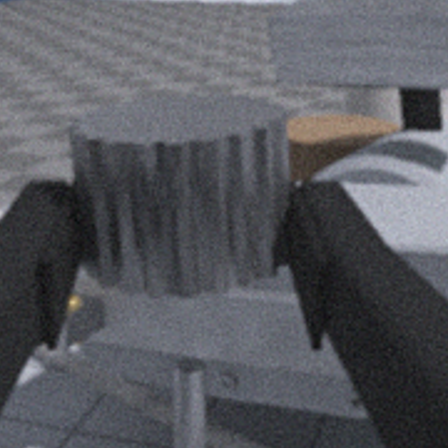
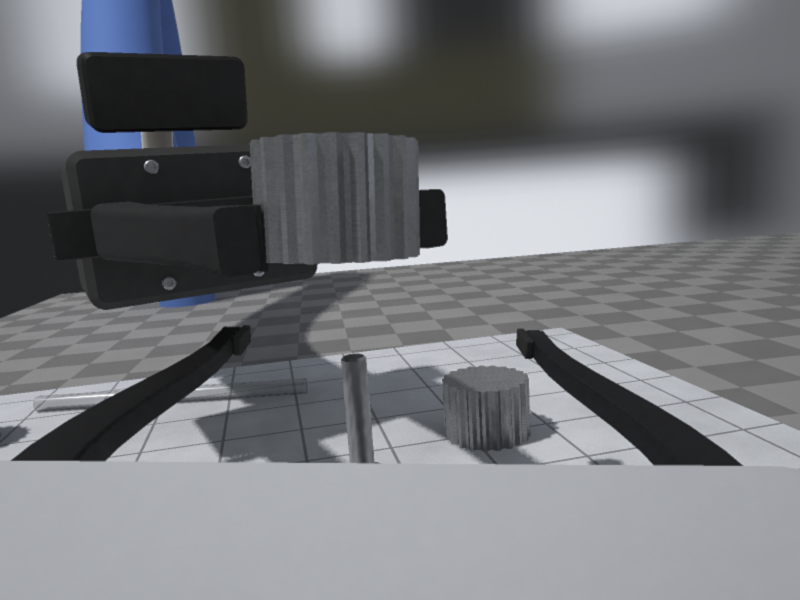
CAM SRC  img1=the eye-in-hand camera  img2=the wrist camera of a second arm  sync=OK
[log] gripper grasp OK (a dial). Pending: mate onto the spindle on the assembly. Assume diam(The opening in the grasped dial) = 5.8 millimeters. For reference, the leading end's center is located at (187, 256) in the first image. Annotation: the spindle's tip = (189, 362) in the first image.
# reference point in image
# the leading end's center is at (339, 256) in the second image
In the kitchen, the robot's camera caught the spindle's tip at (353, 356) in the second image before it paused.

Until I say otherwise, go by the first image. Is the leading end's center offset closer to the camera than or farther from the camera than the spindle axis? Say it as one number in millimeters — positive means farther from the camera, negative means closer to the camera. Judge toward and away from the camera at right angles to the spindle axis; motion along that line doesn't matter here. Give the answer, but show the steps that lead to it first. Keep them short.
The first image: leading end at (187, 256), spindle at (189, 362)
The second image: leading end at (339, 256), spindle at (353, 356)
Let g be the gap along the axis, d the offset away from the first image's camera, and s the offset to the right in the first image
s ≈ 0.0 mm
In the first image it looks 17.6 mm out along the axis: 0.89 g + 0.46 d = 17.6
In the second image it looks 21.4 mm out along the axis: 0.96 g - 0.24 d - 0.11 s = 21.4
Solving: g = 21.5 mm, d = -3.3 mm
So: -3.3

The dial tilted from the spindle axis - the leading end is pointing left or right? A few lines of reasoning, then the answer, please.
Leading end at (187, 256)
20 mm back along its center line: (179, 139)
If it were straight, that would be at (185, 138)
The difference has a component of 6.8 px left
At about 6.29 px/mm, that's 6.8 / 6.29 = 1.1 mm
Its upper end leans asin(1.1 / 20) = 3° that way, so its leading end points right
So: right
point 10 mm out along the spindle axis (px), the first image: (188, 311)
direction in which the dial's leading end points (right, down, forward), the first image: [0.07, 0.98, 0.21]
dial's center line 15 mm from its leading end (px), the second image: (336, 185)
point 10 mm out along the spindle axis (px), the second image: (349, 311)
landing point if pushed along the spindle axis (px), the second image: (347, 353)
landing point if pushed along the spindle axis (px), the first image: (189, 371)

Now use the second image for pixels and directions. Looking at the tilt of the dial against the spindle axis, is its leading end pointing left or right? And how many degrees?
3° left

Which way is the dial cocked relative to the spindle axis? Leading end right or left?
left
